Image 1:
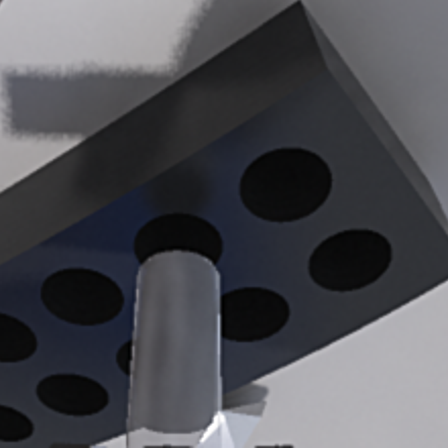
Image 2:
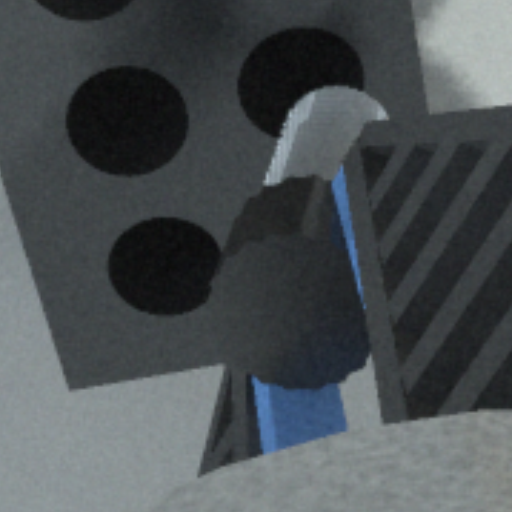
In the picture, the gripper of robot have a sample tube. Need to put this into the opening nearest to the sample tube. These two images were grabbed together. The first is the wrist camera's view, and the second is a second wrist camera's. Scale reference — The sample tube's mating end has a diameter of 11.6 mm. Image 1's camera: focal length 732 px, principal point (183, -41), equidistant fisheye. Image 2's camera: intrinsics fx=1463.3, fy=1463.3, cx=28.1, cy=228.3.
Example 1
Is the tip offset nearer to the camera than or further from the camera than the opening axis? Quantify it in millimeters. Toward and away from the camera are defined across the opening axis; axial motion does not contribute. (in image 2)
Further, 2.2 mm
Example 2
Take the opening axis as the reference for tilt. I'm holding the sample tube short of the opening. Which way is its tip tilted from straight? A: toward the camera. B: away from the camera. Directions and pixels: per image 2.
B
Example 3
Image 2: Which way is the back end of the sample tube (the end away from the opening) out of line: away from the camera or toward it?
Toward it
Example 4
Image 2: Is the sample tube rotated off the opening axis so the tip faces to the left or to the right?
Right
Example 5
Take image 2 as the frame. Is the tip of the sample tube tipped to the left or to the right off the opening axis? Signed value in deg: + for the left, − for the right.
-9
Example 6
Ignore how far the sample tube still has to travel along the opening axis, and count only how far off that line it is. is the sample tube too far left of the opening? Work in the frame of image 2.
no
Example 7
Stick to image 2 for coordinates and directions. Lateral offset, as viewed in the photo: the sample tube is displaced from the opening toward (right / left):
Right
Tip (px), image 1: (178, 271)
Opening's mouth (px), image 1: (178, 247)
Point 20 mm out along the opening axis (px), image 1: (177, 340)
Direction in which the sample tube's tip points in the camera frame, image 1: [0.02, -0.51, 0.86]
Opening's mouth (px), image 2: (300, 85)
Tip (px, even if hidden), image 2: (338, 135)
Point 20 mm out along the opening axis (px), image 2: (317, 167)
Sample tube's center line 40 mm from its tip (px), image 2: (298, 298)
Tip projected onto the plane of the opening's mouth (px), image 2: (329, 97)
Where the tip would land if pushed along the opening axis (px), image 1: (178, 230)
